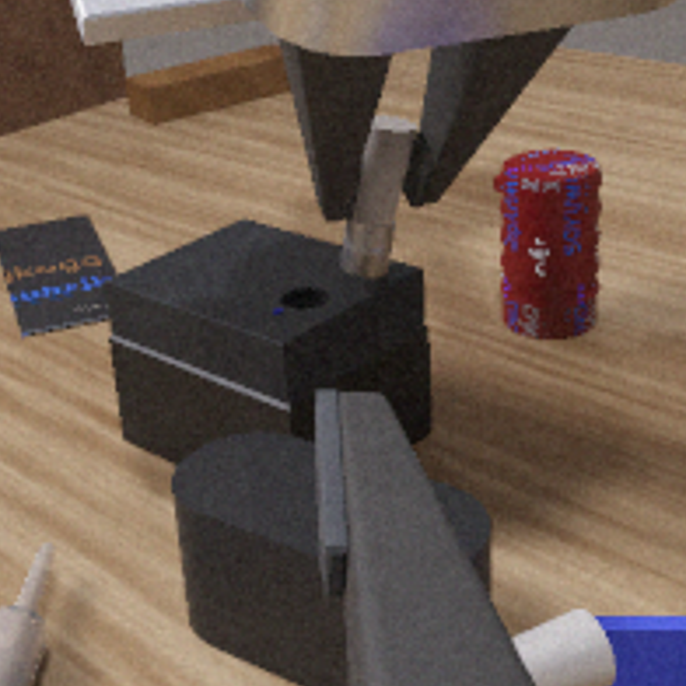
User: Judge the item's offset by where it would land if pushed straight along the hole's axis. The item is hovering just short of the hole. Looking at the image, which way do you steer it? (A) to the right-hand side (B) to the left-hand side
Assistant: B
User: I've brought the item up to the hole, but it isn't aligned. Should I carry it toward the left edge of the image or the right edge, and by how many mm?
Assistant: The left edge, 12.3 mm
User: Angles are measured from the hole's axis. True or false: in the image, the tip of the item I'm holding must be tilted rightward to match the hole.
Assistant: True
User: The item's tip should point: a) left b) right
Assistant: b
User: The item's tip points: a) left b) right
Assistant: a
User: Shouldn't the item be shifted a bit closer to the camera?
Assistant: Yes
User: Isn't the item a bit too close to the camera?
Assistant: No
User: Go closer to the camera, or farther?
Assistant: Closer.
